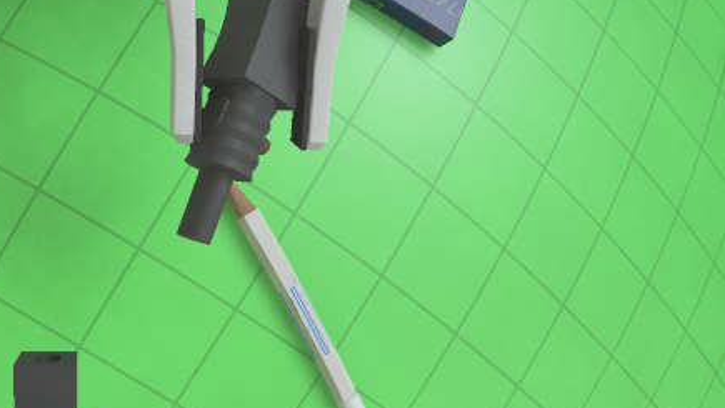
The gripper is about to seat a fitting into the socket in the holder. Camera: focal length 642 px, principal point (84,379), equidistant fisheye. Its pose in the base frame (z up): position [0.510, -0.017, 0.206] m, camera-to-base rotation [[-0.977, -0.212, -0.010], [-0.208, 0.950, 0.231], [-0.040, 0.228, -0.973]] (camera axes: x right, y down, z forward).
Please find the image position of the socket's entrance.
(47,358)
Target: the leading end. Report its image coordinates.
(192,239)
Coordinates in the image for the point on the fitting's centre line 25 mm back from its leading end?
(233,126)
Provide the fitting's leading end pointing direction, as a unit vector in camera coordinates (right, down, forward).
[-0.34, 0.92, 0.18]
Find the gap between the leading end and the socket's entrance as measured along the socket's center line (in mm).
24
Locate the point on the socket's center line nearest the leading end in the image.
(46,238)
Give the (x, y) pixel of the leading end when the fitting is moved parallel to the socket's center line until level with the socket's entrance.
(190,358)
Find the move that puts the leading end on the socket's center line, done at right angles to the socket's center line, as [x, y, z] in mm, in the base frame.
[28.6, 6.1, 1.0]
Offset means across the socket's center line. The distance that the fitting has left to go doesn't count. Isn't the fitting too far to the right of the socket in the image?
Yes
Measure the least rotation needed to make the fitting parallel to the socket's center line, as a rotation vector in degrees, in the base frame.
[-2, -1, 20]
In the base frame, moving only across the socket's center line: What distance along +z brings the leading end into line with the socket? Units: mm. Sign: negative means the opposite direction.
1
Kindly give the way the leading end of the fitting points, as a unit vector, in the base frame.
[0.13, 0.99, 0.05]
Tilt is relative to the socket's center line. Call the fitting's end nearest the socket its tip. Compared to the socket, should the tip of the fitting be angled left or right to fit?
Right.
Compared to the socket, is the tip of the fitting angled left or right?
Left.
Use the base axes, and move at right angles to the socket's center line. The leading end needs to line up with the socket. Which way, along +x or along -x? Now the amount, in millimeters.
29 mm +x
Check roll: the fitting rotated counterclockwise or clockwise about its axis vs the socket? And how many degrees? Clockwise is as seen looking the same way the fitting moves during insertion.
28 degrees counterclockwise
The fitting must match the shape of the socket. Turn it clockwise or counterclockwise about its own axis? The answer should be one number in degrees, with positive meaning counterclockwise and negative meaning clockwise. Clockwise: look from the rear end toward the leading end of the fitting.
-28
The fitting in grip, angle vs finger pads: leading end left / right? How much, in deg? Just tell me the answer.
20 degrees left
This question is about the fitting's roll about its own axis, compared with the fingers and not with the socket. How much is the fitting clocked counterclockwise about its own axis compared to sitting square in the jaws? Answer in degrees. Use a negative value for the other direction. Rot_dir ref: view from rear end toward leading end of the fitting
31
